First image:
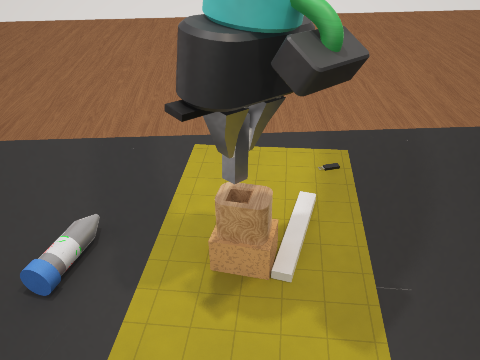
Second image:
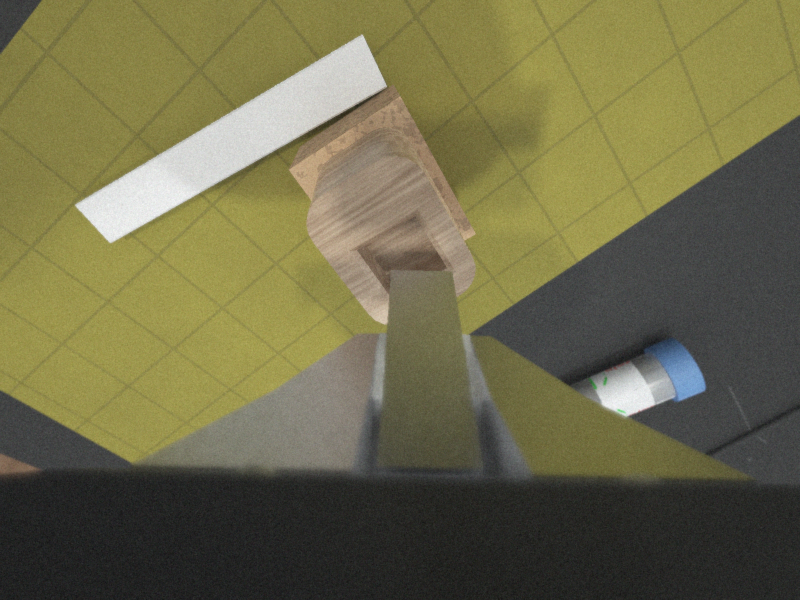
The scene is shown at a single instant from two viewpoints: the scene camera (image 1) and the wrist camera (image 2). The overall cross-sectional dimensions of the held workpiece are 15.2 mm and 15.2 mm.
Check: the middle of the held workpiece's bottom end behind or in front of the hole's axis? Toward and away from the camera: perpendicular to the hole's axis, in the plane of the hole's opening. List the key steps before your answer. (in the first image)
The first image: tip at (235, 179), hole at (239, 194)
The second image: tip at (420, 294), hole at (403, 261)
Let g be the gap along the axis, d the offset away from the first image's camera, and s the offset to the right in the first image
s ≈ -3.0 mm
In the first image it looks 13.2 mm out along the axis: 0.81 g + 0.58 d = 13.2
In the second image it looks 2.8 mm across the axis (right is positive): -0.81 d - 0.59 s = 2.8
Solving: g = 17.2 mm, d = -1.3 mm
Answer: in front
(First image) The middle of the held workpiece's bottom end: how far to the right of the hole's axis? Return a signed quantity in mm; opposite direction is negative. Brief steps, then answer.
Tip at (235, 179), hole at (239, 194)
Gap along the axis ≈ 17.0 mm
Pushed straight in, it lands at (235, 195)
Its miss has a component of 3.5 px to the left
Scale that way ≈ 1.15 px/mm
Offset = 3.5 / 1.15 = 3.0 mm
Answer: -3.0
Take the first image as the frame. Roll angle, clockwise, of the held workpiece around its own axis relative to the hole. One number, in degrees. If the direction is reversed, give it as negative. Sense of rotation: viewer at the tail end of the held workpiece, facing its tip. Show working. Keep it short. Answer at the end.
Across its tip, its midline runs from (229, 181) to (240, 176)
Matched to the hole, that would run from (233, 183) to (237, 175)
So it's rolled about 31° clockwise
Answer: +31
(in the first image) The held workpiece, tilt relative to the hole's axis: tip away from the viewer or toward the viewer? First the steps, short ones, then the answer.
Tip at (235, 179)
20 mm back along its center line: (235, 157)
If it were straight, that would be at (234, 159)
The difference has a component of 1.1 px away from the viewer
At about 0.62 px/mm, that's 1.1 / 0.62 = 1.8 mm
Its tail end leans asin(1.8 / 20) = 5° that way, so its tip points toward the viewer
Answer: toward
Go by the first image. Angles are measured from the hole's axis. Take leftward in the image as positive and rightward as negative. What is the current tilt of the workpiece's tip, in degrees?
2°
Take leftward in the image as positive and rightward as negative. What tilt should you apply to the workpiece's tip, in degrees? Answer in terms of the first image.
-2°
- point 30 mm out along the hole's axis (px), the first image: (238, 165)
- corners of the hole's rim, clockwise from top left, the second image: (356, 252), (415, 218), (448, 270), (392, 301)
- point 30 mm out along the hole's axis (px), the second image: (414, 318)
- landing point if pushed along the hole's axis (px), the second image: (413, 265)
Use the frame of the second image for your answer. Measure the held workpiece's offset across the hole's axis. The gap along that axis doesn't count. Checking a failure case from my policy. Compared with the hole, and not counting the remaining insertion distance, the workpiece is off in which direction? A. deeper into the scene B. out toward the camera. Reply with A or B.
A
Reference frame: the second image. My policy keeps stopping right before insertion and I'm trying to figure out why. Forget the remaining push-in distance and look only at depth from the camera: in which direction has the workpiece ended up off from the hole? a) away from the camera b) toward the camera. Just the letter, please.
a
